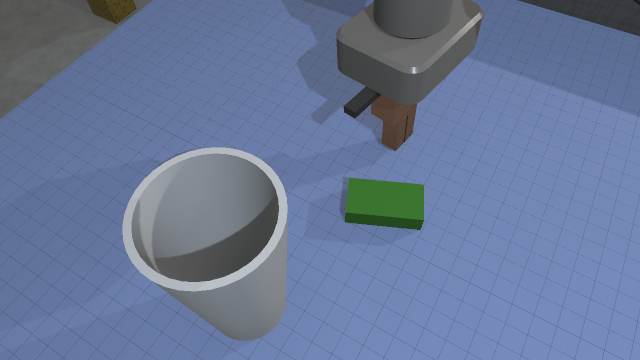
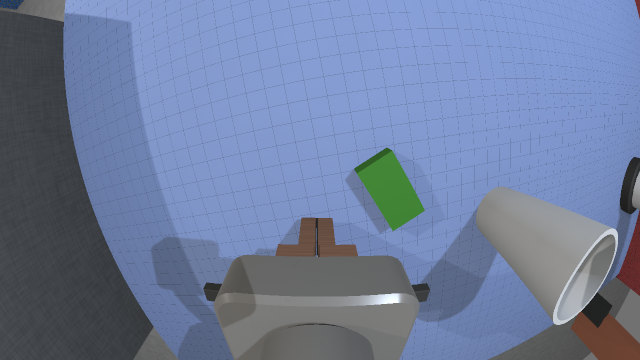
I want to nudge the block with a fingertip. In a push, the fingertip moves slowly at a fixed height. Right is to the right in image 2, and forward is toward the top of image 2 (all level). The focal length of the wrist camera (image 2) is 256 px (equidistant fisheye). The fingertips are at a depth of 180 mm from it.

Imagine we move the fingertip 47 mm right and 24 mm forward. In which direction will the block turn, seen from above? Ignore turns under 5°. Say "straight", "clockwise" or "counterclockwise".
straight

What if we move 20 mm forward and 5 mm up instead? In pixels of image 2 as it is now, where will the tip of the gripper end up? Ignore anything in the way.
(316, 201)

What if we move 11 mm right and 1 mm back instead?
(331, 226)

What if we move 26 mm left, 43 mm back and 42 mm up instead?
(276, 309)
